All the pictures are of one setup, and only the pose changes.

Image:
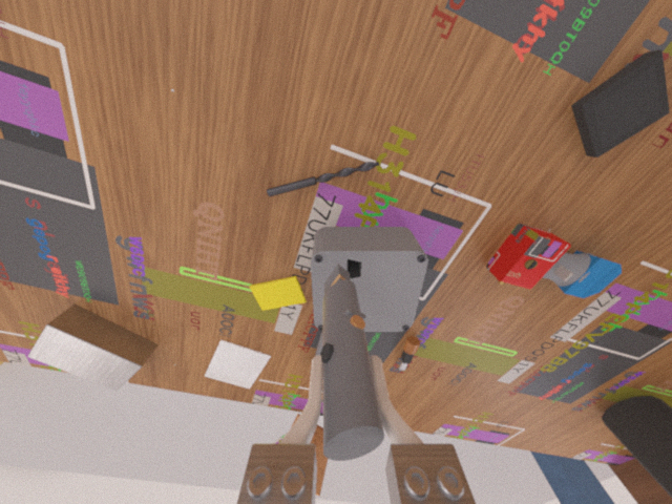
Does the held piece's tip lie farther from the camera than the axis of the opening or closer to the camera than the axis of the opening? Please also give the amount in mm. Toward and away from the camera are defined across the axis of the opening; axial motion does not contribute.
4.9 mm closer
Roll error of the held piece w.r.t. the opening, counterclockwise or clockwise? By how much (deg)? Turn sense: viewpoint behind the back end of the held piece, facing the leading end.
30° clockwise
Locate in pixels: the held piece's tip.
[337, 273]
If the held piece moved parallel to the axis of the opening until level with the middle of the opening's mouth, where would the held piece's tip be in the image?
[337, 264]

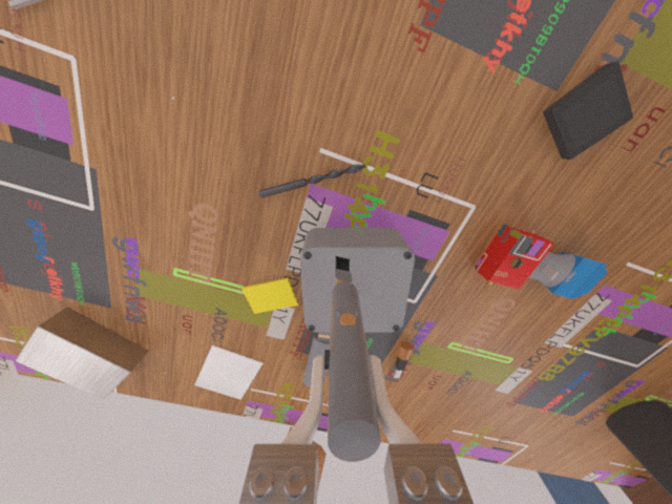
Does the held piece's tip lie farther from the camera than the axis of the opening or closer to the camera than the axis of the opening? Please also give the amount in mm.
0.0 mm
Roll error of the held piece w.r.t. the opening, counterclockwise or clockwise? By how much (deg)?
0°
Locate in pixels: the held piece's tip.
[343, 278]
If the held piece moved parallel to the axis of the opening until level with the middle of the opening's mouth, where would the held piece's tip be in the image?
[342, 266]

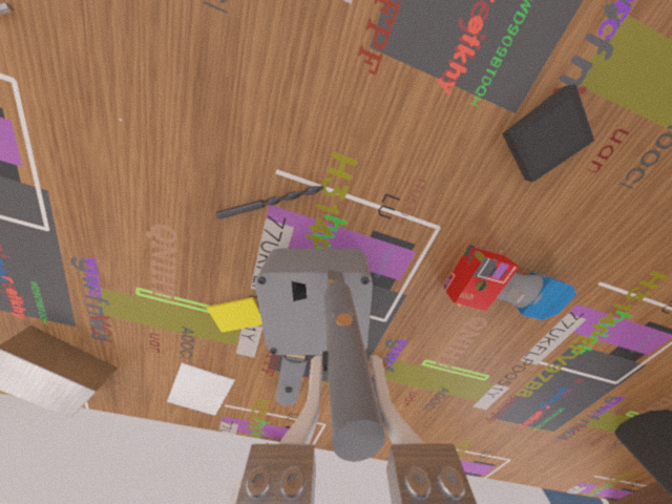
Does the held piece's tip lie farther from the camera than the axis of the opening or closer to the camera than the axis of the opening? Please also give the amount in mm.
15.6 mm closer
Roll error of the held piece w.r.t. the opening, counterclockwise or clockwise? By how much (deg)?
0°
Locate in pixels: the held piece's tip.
[334, 277]
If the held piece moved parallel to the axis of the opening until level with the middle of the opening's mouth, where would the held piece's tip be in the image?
[334, 275]

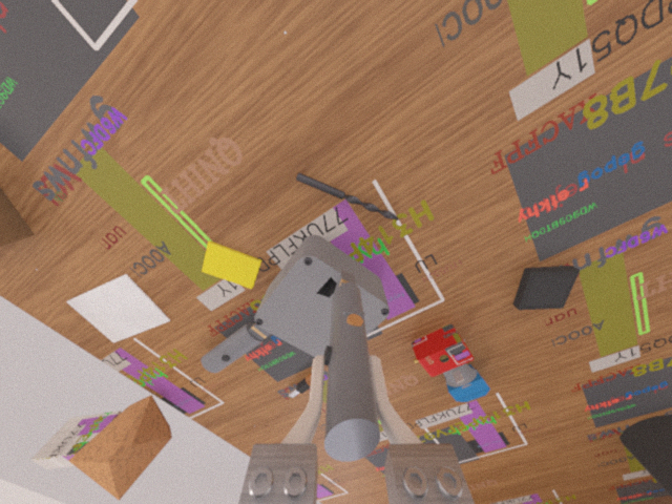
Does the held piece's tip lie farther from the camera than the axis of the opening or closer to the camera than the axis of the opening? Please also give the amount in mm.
12.7 mm closer
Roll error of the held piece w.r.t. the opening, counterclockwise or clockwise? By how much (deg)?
23° counterclockwise
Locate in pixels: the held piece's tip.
[345, 279]
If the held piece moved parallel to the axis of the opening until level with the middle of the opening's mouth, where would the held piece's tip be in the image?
[344, 273]
